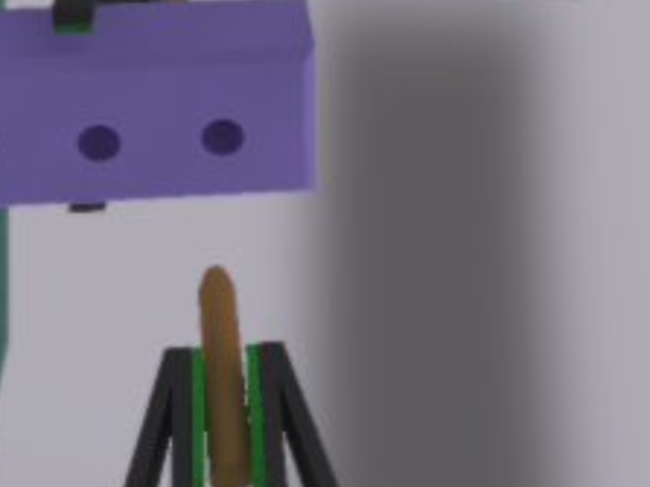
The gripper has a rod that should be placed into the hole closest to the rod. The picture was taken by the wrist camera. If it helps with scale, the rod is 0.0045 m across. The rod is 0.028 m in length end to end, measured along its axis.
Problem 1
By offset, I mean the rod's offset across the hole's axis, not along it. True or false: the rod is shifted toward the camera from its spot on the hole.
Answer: True
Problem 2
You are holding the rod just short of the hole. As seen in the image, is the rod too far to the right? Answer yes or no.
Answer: No
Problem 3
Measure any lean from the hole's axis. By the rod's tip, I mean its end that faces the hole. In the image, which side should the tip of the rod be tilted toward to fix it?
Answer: Right
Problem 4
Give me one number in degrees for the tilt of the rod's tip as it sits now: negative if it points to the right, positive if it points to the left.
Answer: +2°
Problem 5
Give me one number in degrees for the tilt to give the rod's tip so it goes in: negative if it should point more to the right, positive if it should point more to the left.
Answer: -2°
